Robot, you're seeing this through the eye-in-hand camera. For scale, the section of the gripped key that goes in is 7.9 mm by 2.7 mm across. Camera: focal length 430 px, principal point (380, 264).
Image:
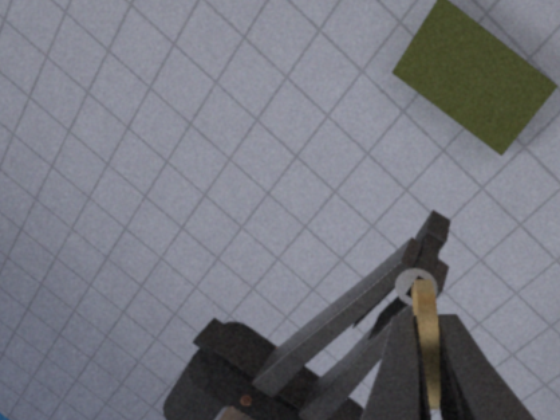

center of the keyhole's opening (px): (416, 287)
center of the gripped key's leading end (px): (416, 289)
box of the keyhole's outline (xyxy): [404, 275, 427, 299]
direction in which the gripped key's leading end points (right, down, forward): [0.03, -0.22, 0.98]
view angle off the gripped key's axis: 16°
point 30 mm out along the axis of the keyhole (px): (400, 342)
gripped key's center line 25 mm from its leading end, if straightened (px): (403, 333)
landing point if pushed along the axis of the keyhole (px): (416, 288)
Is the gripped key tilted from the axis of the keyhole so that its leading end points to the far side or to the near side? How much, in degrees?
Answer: far side, 15°
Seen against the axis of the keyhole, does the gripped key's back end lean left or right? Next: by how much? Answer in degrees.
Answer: right, 7°
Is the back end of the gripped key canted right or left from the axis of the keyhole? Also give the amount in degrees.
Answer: right, 7°
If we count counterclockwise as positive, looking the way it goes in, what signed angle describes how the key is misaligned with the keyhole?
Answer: 33°
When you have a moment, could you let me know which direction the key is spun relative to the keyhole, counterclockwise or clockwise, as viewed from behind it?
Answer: Counterclockwise
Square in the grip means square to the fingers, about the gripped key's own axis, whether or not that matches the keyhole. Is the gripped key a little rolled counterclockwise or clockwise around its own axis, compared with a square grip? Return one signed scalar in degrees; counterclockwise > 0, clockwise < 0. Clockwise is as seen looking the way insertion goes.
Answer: 0
